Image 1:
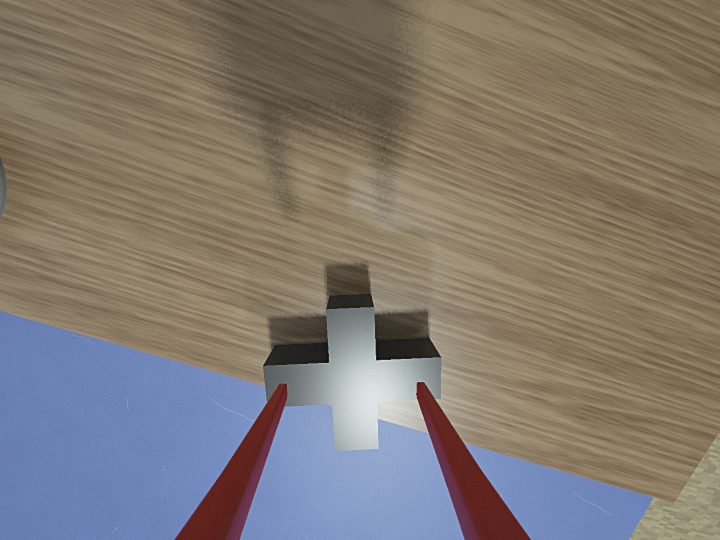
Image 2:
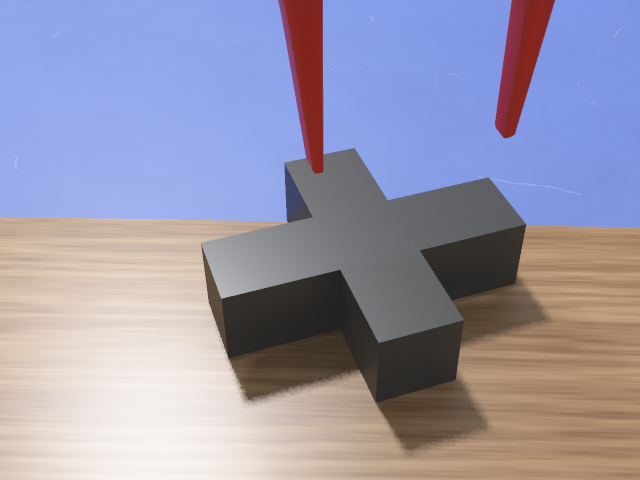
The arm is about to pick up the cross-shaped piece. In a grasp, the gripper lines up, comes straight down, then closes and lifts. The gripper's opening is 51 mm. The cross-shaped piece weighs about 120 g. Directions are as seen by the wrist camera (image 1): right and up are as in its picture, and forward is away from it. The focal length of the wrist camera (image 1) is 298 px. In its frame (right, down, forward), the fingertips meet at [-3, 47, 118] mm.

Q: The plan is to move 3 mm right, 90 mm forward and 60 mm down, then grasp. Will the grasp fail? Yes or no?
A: No
